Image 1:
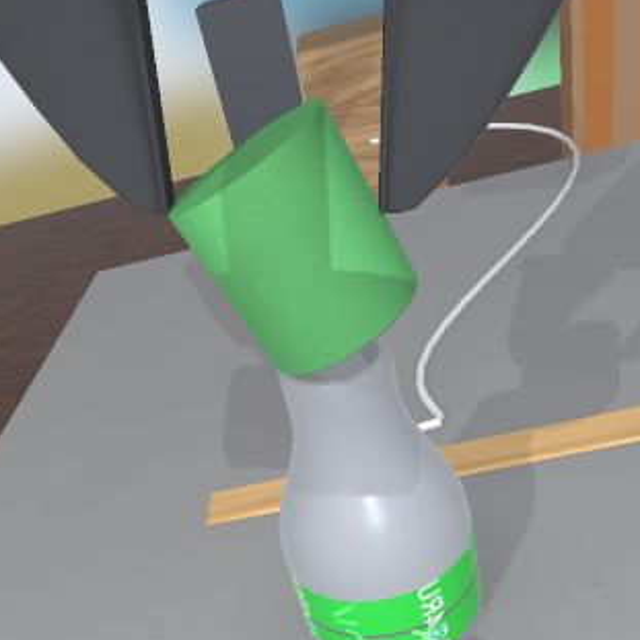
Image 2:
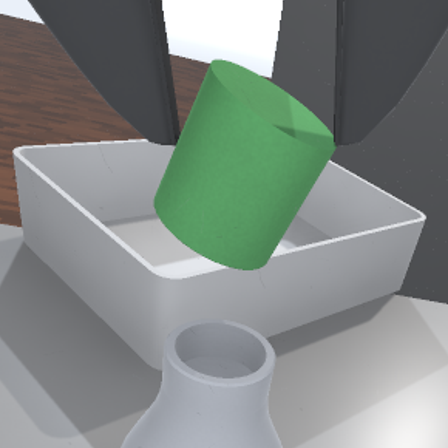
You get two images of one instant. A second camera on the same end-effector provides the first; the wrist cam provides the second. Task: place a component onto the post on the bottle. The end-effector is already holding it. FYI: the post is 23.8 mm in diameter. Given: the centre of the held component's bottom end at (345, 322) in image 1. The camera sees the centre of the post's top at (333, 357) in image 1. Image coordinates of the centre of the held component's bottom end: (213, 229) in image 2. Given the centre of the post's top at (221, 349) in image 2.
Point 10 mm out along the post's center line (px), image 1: (322, 311)
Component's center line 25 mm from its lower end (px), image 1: (259, 184)
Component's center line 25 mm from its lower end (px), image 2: (266, 124)
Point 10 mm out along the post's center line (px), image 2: (226, 309)
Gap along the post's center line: 16.0 mm
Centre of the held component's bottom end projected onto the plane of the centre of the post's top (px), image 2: (206, 291)
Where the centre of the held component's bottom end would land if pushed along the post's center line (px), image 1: (364, 405)

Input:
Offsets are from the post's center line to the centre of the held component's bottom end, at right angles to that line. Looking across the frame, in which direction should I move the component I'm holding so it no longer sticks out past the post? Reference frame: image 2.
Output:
To the right.

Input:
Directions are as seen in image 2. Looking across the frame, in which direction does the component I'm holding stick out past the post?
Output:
To the left.

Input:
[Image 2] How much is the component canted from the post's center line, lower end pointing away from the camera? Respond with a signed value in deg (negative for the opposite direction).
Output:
1

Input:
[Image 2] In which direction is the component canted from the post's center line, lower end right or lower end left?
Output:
Left

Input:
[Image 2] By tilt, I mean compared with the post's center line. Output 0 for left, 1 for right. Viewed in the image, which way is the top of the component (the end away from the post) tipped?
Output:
1

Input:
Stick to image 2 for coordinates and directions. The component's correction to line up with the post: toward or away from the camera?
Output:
Toward

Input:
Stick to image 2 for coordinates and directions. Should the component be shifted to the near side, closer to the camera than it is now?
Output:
Yes
